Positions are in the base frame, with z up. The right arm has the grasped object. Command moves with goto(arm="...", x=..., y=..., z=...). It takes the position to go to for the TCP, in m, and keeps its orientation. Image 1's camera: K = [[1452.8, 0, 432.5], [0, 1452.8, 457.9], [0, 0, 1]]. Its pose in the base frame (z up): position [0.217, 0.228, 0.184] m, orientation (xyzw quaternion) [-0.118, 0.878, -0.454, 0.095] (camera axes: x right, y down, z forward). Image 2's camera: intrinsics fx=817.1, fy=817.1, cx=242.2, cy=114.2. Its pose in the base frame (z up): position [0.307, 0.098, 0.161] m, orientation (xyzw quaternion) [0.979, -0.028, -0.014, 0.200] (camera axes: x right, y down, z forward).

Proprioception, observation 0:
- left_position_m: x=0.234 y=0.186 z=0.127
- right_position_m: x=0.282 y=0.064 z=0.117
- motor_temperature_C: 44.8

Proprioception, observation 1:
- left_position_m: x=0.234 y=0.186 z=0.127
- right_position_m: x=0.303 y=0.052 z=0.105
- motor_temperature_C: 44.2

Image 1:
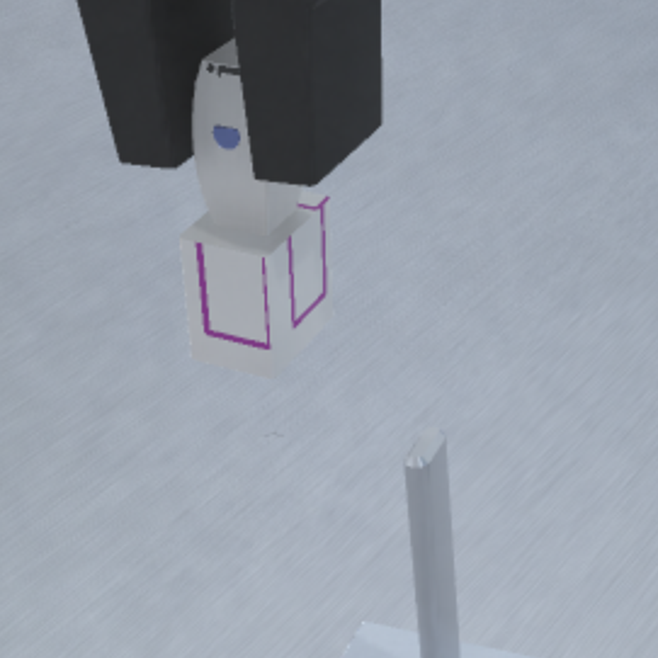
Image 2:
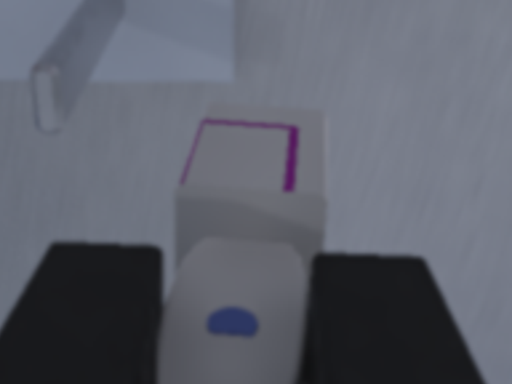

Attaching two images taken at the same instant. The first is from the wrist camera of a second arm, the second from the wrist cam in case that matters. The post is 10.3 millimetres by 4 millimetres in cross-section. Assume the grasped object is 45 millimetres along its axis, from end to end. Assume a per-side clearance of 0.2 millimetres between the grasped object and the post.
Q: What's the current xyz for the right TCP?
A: x=0.303 y=0.052 z=0.105
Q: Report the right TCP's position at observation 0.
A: x=0.282 y=0.064 z=0.117
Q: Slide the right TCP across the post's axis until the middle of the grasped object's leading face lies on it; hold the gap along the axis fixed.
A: goto(arm="right", x=0.275, y=0.060, z=0.105)
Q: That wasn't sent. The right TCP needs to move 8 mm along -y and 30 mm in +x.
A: goto(arm="right", x=0.333, y=0.044, z=0.105)
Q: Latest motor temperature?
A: 44.2 C
